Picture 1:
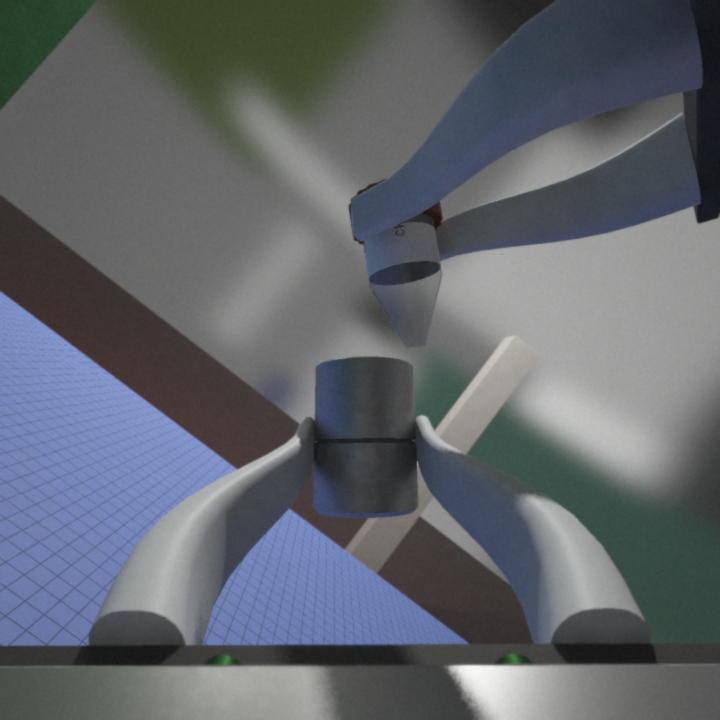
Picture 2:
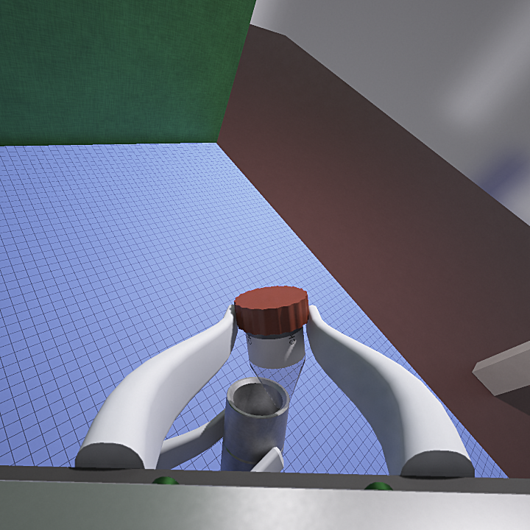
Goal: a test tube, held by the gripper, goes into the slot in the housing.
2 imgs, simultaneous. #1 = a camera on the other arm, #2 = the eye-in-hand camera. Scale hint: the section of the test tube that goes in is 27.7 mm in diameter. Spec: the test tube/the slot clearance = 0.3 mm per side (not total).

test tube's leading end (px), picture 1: (416, 347)
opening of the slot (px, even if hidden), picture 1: (364, 367)
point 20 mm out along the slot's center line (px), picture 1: (363, 316)
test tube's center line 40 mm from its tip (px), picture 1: (399, 244)
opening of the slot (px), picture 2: (258, 395)
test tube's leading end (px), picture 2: (282, 404)
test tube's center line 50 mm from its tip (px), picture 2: (272, 311)
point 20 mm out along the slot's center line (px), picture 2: (261, 363)
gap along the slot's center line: 0.007 m
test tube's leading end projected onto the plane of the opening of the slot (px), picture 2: (280, 416)
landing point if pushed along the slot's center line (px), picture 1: (417, 366)
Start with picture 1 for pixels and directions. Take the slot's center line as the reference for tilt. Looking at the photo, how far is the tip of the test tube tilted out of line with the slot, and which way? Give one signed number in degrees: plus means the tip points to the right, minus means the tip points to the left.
7°
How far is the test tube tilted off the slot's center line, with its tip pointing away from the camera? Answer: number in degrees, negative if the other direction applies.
10
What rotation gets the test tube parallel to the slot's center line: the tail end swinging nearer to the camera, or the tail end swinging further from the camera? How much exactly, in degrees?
further, 10°
